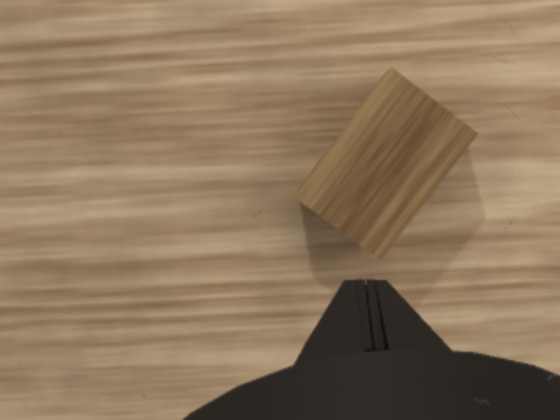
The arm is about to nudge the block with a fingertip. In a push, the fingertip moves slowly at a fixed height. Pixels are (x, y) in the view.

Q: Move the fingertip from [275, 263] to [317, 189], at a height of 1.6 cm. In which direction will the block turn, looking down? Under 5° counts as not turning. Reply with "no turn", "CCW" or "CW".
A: CW

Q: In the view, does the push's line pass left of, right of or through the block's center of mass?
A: Left of it

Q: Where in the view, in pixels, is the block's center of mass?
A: [383, 162]

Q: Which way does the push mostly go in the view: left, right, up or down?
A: up
